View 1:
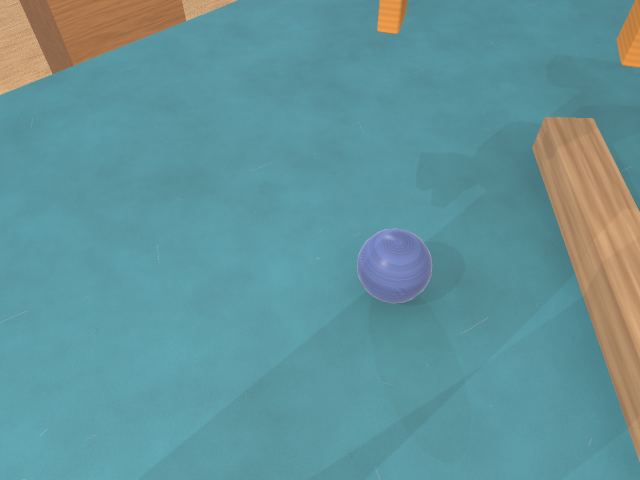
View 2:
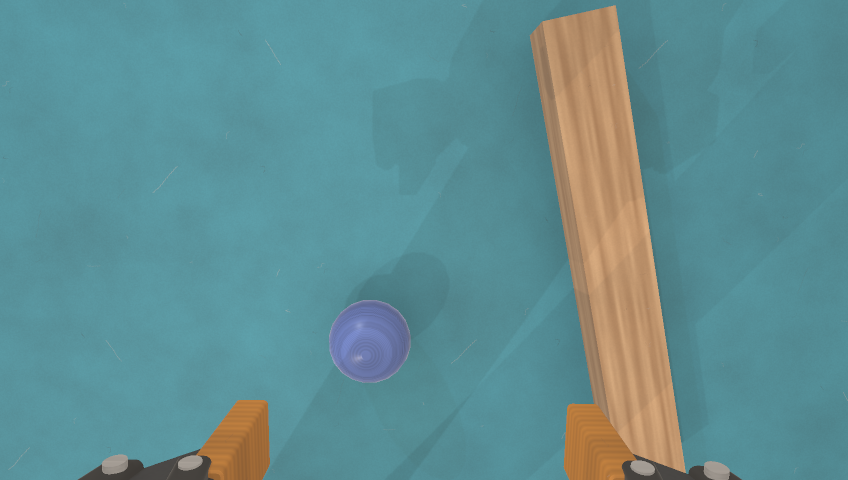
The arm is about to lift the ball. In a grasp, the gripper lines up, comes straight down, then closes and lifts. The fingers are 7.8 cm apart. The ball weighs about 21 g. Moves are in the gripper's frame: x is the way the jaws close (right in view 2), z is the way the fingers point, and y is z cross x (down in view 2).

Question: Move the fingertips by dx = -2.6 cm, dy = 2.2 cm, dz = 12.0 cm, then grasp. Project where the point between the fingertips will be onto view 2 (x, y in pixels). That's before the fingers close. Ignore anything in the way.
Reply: (366, 349)

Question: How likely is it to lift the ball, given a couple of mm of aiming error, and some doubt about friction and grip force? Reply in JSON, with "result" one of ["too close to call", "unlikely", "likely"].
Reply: {"result": "too close to call"}

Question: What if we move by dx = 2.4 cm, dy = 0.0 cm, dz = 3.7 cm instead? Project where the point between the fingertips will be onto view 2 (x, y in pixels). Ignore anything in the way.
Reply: (491, 379)

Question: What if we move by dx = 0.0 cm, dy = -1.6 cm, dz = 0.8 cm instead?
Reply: (418, 365)

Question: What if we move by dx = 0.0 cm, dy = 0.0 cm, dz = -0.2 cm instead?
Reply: (417, 438)

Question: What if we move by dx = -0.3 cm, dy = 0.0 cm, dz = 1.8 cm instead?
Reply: (407, 404)

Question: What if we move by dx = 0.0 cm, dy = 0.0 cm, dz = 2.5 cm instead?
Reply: (416, 393)

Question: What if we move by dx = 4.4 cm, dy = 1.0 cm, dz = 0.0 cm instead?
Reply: (581, 473)
